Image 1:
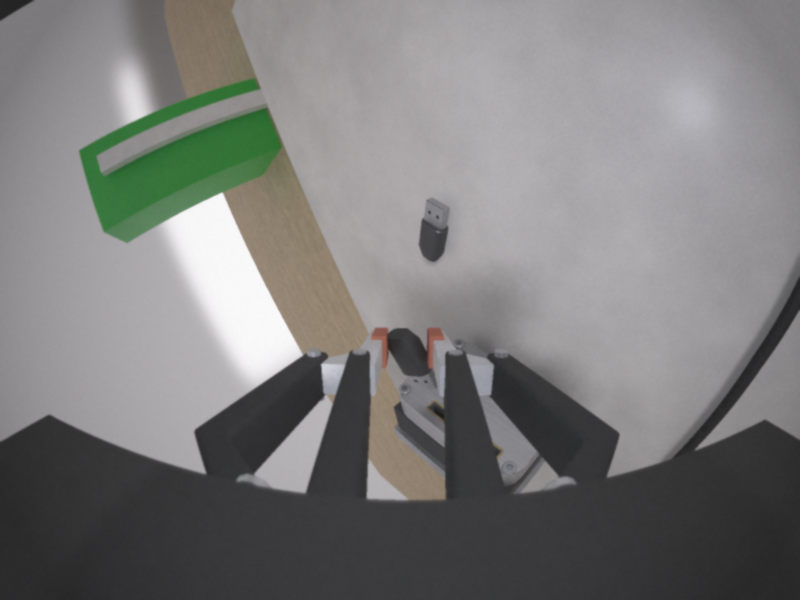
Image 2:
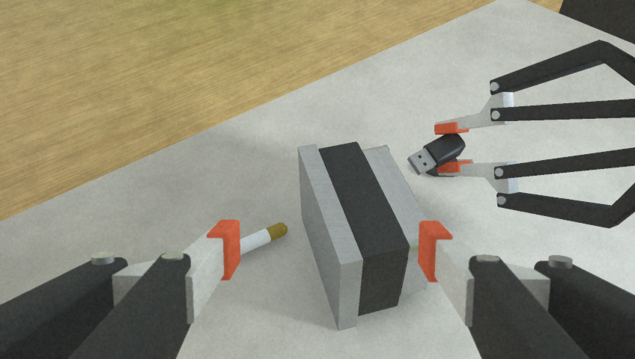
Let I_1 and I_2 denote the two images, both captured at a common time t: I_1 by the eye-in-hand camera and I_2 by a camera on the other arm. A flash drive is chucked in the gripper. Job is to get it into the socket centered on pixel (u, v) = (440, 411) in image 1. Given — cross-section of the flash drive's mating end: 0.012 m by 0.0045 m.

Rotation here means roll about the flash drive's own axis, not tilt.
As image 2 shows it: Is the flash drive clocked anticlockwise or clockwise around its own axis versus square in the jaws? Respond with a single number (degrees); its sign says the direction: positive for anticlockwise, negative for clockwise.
+24

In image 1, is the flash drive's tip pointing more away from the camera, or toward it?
Away

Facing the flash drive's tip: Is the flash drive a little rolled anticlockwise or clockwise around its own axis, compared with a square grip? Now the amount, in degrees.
24 degrees anticlockwise
